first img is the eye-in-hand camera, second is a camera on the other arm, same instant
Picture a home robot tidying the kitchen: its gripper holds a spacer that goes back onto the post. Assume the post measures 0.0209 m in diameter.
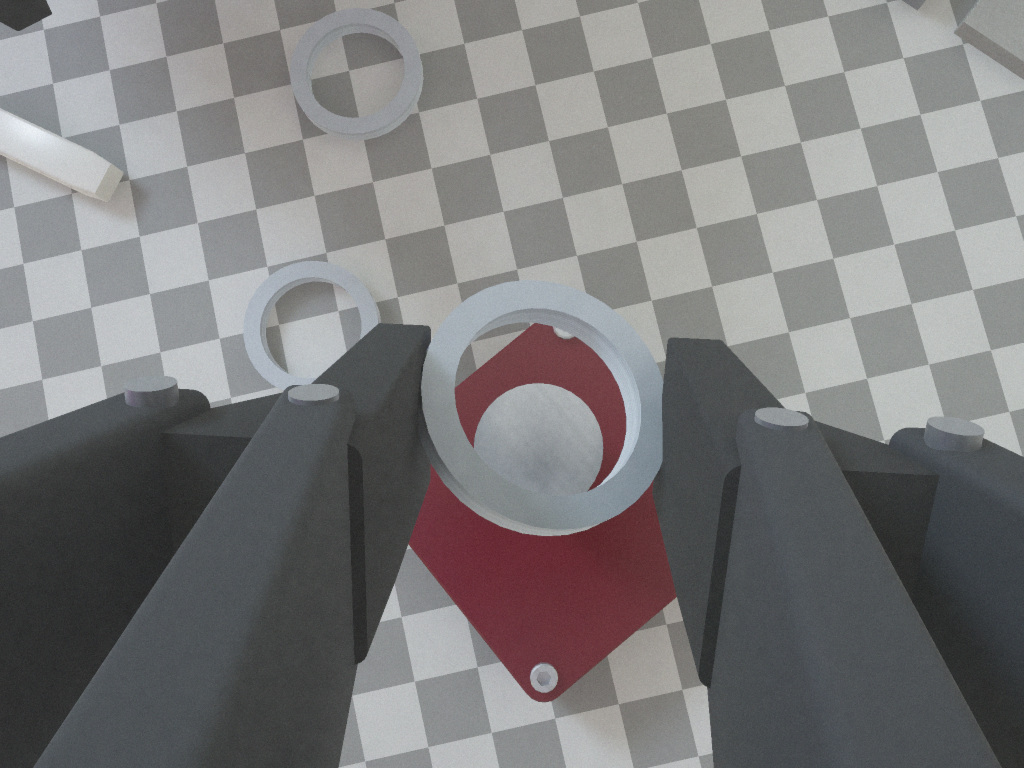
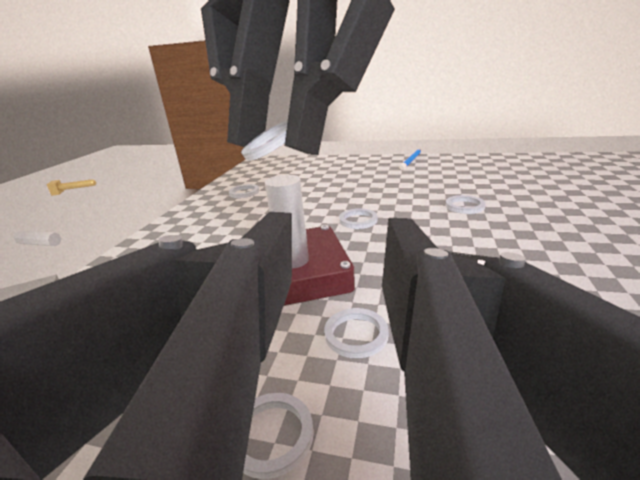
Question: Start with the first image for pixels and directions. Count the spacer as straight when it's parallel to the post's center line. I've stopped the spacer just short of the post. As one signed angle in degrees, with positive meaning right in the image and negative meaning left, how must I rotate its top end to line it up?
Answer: -19.6°
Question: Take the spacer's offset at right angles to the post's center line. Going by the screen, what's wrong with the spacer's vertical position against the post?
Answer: It's high
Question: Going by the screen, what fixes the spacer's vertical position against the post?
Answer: Bring it lower
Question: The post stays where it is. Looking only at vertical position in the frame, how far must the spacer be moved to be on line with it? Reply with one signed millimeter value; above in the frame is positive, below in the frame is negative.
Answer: -4.4 mm
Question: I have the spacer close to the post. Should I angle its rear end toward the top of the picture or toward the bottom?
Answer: Bottom
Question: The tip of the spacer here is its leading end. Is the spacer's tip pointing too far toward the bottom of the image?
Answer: Yes
